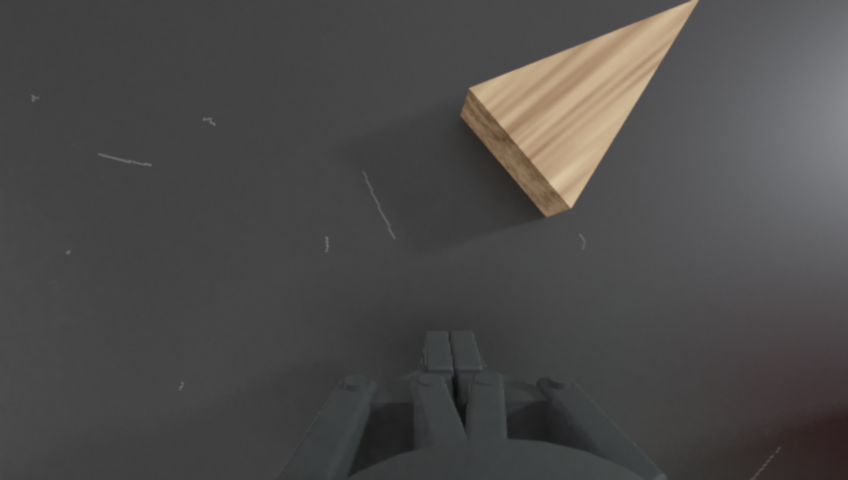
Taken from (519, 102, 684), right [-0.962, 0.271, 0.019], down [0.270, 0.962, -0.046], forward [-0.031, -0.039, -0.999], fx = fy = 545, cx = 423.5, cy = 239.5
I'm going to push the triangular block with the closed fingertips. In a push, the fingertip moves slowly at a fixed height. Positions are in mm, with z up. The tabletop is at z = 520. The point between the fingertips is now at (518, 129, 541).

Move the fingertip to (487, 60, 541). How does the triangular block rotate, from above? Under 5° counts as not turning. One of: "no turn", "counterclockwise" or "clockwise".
clockwise

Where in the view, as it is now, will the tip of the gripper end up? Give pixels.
(486, 82)

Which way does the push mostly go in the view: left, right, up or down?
up

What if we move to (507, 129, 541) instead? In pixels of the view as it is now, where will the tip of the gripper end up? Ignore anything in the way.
(486, 355)
